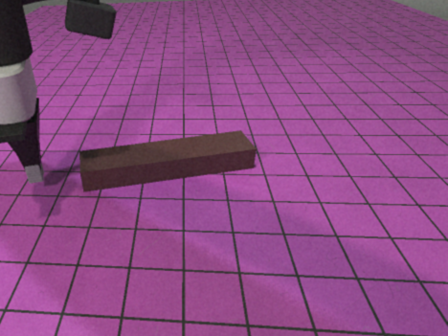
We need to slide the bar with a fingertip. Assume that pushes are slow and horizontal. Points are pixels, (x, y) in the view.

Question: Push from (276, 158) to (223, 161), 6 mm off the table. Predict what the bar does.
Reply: It slides along with almost no turn.

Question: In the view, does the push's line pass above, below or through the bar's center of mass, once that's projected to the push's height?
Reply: Through it

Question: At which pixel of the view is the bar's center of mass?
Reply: (166, 159)
